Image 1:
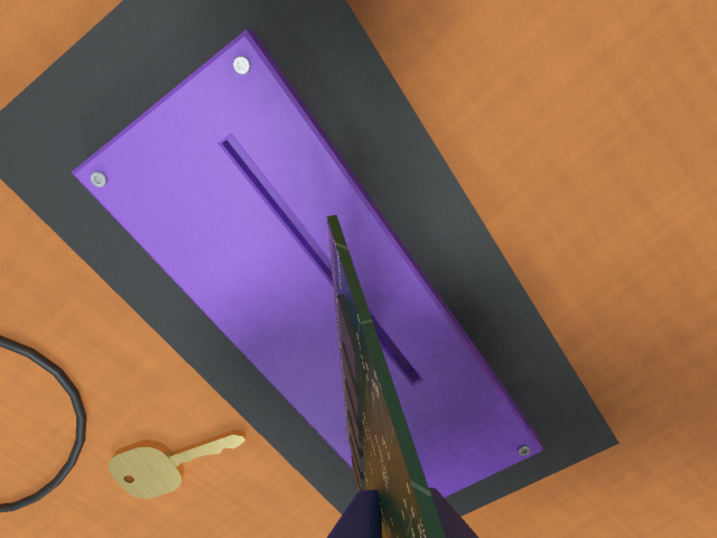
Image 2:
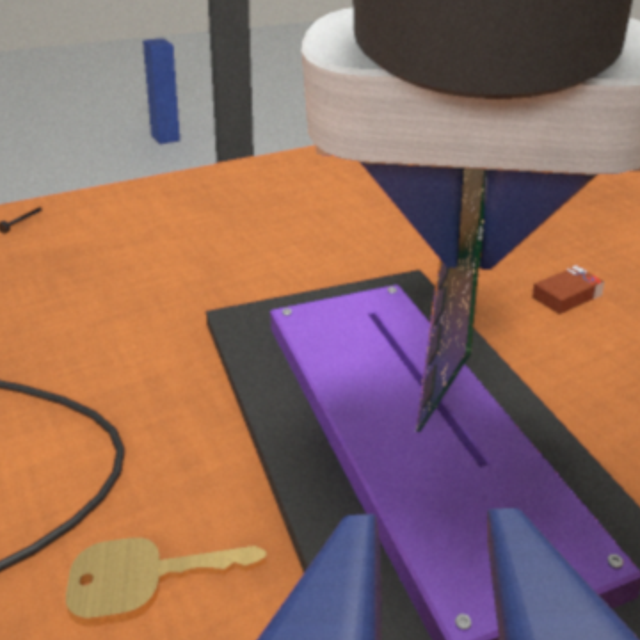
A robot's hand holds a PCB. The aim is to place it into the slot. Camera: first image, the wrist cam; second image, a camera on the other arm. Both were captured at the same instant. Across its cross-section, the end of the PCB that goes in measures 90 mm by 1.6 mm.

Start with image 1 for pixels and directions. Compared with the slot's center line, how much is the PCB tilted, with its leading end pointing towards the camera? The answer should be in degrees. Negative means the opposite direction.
23.8
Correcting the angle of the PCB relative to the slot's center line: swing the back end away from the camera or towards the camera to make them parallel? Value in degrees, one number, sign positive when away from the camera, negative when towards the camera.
-23.8
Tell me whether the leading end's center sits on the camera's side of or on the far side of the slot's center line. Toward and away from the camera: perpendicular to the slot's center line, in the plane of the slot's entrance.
far side
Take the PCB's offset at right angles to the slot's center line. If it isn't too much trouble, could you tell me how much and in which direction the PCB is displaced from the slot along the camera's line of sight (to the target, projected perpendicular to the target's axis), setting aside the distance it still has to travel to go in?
4.4 mm away from the camera
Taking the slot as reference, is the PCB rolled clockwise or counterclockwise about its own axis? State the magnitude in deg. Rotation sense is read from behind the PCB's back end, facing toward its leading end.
clockwise, 30.1°
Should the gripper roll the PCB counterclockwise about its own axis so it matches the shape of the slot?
yes
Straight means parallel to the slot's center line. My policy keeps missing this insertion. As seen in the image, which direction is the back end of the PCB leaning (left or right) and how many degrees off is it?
Right, 15.7 degrees
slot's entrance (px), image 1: (332, 274)
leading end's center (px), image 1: (343, 359)
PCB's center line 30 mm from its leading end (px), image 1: (381, 494)
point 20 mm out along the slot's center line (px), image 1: (329, 309)
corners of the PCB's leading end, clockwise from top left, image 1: (327, 225), (337, 223), (352, 432), (347, 433)
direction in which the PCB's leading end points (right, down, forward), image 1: [-0.25, -0.74, 0.62]
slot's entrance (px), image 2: (420, 377)
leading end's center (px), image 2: (434, 306)
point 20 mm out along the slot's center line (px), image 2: (423, 332)
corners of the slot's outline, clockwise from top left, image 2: (368, 313), (375, 312), (487, 461), (479, 464)
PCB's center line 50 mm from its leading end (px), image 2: (477, 223)
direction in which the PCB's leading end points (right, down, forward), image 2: [-0.19, 0.62, 0.76]
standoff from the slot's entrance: 34.4 mm
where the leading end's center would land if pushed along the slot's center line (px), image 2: (428, 387)
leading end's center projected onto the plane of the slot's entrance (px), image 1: (345, 289)
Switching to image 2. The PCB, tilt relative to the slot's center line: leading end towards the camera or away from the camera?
away
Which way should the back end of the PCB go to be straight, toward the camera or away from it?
Away from the camera, by 25.8°.
